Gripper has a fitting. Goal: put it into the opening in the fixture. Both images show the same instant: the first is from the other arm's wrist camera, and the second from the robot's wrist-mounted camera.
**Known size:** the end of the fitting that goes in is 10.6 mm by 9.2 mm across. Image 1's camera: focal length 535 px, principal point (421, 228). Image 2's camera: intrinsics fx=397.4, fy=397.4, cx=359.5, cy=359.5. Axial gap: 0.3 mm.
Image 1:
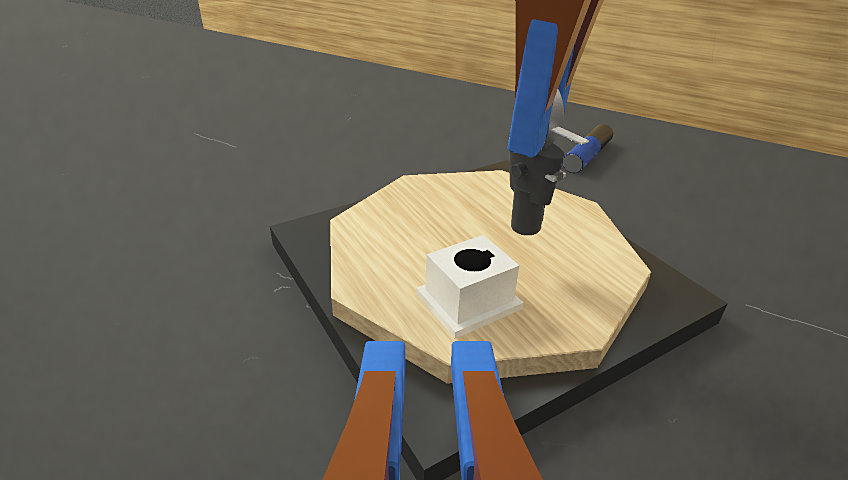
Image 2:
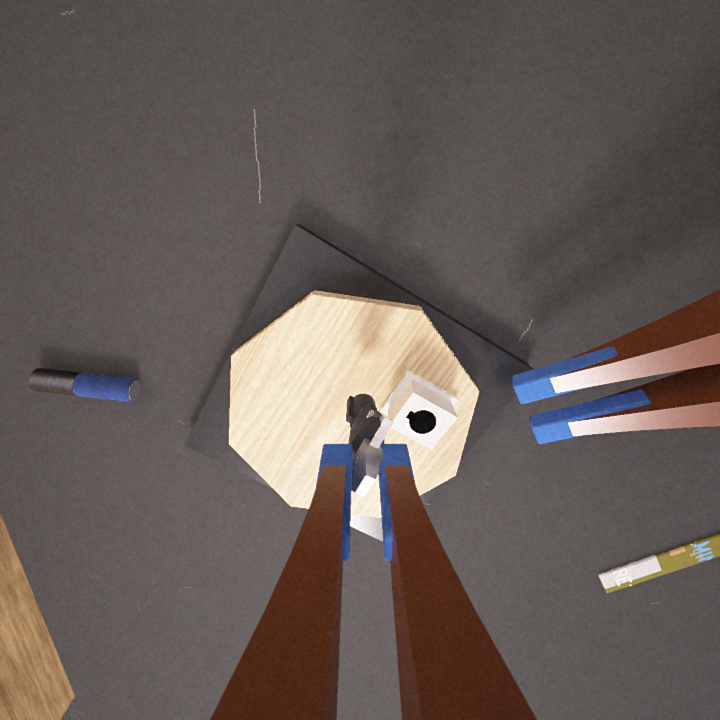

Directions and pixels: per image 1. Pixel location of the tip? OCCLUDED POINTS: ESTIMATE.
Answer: (525, 227)

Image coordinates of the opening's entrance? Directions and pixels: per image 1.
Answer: (472, 259)

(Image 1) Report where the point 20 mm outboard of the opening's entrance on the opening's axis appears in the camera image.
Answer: (478, 198)

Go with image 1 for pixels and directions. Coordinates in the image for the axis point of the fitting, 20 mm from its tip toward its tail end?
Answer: (532, 169)

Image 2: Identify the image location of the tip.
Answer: (362, 403)

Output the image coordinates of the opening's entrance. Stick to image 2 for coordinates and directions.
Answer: (422, 422)

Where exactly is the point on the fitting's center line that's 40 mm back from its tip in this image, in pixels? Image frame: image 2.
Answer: (364, 473)

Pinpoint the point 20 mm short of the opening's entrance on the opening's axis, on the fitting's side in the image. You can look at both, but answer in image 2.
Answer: (429, 452)

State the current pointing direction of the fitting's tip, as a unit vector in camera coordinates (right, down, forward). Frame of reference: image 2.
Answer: [-0.01, -0.39, 0.92]

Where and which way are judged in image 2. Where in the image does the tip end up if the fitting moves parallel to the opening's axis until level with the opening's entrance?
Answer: (362, 403)

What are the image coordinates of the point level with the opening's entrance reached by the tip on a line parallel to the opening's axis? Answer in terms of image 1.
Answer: (525, 228)

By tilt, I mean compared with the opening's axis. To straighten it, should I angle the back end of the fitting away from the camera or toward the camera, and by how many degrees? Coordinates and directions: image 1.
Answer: Away from the camera, 2 degrees

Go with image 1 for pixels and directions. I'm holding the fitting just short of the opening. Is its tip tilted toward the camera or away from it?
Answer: Away from the camera.

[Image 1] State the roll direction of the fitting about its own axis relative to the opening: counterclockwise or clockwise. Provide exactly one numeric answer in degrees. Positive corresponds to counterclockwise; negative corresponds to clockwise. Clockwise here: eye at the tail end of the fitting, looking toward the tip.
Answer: 5

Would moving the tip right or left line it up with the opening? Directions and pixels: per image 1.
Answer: Left

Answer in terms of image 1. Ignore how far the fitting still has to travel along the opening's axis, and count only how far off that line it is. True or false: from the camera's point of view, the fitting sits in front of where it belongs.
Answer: False
